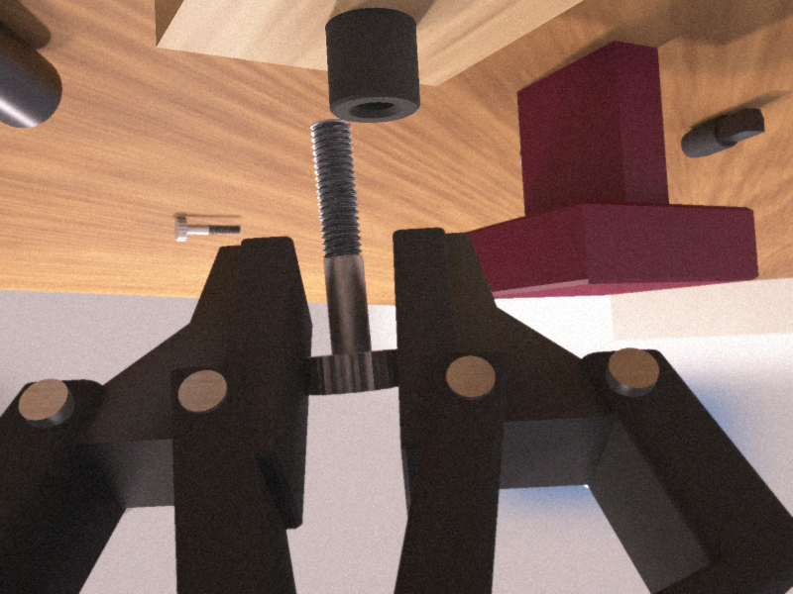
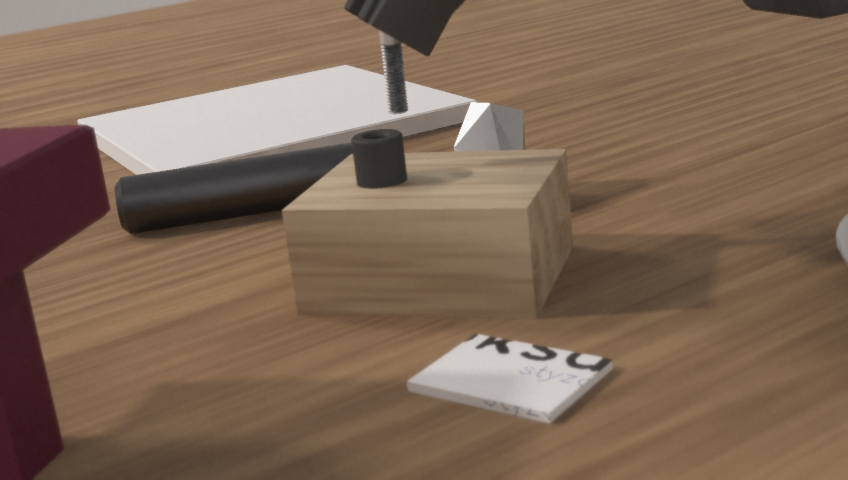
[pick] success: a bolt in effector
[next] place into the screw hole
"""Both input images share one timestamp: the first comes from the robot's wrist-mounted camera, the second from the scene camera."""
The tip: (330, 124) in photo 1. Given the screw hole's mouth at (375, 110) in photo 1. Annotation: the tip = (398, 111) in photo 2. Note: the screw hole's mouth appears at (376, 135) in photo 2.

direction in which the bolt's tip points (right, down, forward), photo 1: [-0.10, -0.99, 0.05]
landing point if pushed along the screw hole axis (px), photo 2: (400, 125)
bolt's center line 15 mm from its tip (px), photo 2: (391, 48)
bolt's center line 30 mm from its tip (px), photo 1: (353, 369)
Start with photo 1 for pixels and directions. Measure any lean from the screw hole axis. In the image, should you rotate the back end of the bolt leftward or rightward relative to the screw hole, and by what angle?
Leftward, 2°
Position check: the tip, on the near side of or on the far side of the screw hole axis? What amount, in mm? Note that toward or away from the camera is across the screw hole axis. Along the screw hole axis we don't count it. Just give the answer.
near side, 6 mm
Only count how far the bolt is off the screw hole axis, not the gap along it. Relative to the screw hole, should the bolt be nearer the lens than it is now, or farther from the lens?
Farther
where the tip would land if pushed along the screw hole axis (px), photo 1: (329, 96)
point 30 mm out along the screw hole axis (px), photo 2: (360, 5)
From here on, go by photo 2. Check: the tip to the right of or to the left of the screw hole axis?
right
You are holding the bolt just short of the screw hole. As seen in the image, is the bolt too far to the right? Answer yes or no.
Yes
